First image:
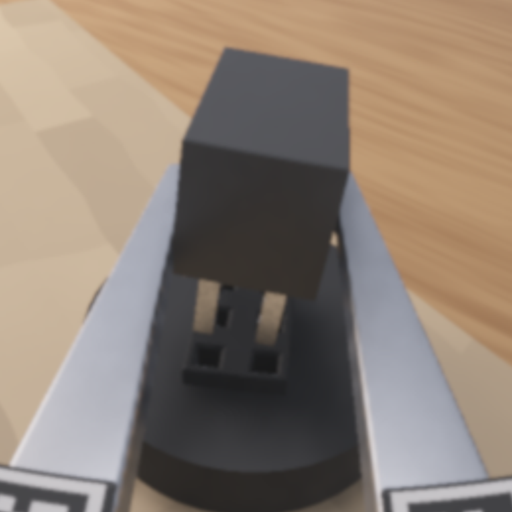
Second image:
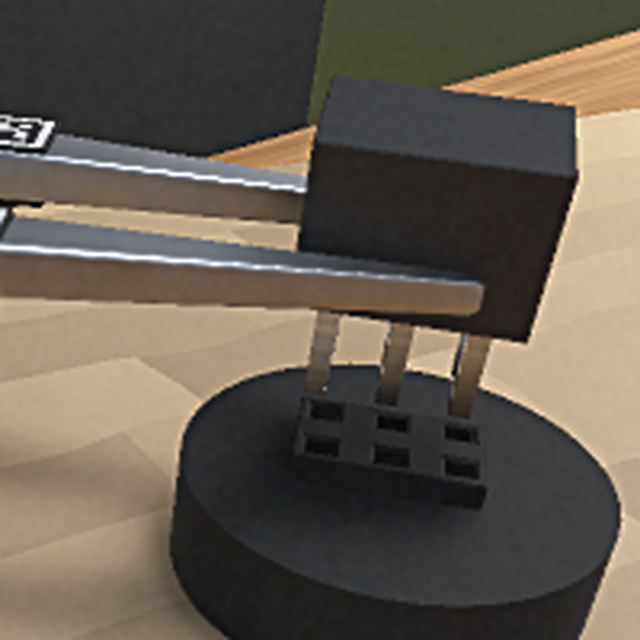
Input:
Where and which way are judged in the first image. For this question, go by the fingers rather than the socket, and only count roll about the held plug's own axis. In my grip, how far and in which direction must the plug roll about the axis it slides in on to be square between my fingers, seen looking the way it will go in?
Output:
6° counterclockwise
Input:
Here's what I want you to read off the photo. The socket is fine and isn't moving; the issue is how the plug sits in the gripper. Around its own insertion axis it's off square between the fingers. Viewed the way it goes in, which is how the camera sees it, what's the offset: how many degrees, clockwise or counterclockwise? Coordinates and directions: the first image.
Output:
6 degrees clockwise
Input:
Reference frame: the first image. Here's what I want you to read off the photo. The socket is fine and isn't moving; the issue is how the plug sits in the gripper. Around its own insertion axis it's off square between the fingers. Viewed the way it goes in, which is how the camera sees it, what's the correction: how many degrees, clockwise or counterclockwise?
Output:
6 degrees counterclockwise
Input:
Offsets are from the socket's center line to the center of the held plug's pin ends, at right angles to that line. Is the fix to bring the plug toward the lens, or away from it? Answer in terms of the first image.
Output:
Away from the lens, 2.5 mm.
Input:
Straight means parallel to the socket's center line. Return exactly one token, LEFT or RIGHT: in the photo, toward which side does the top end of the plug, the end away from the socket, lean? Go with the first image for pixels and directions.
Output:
RIGHT
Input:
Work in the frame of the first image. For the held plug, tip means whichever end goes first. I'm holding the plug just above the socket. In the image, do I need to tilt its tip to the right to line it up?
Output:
Yes
